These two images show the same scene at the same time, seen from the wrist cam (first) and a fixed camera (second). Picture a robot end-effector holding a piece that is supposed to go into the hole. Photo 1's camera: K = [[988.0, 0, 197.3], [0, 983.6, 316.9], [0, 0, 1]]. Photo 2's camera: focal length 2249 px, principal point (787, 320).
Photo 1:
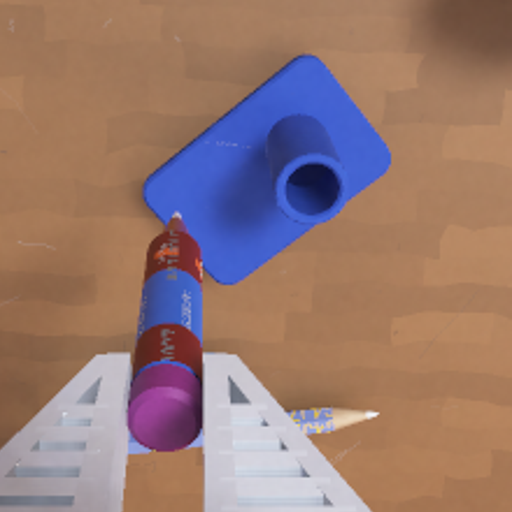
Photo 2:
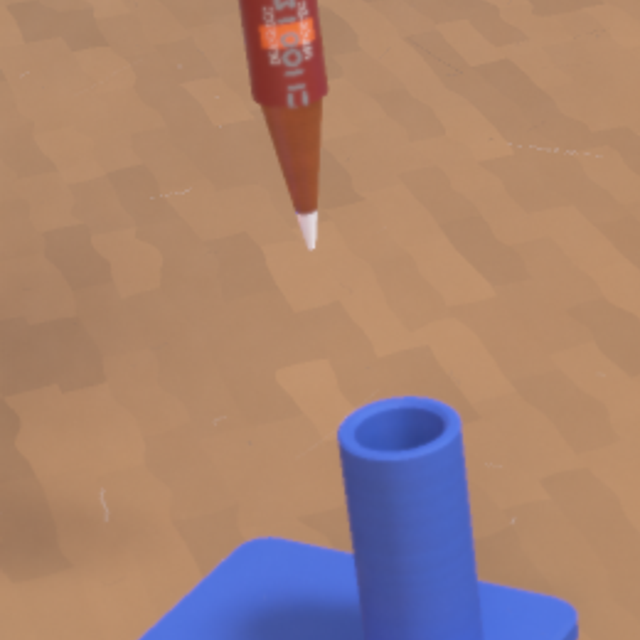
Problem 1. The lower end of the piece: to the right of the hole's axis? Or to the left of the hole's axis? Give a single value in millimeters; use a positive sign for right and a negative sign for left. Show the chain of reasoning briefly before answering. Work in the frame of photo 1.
Leading end at (176, 214), hole at (312, 190)
Gap along the axis ≈ 14.8 mm
Pushed straight in, it lands at (177, 192)
Its miss has a component of 133.6 px left
Scale that way ≈ 4.36 px/mm
Offset = 133.6 / 4.36 = 30.6 mm
Answer: -30.6
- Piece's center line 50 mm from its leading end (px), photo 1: (171, 312)
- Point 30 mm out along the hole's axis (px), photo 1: (328, 237)
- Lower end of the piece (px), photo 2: (311, 248)
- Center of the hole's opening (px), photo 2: (398, 425)
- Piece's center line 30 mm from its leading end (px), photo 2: (285, 56)
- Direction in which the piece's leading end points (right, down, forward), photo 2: [0.02, 0.88, 0.47]
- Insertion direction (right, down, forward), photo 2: [0.02, 0.88, 0.47]
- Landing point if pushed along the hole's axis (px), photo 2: (323, 336)
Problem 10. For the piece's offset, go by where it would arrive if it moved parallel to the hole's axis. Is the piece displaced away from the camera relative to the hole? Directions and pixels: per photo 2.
Yes
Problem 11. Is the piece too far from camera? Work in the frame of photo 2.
Yes
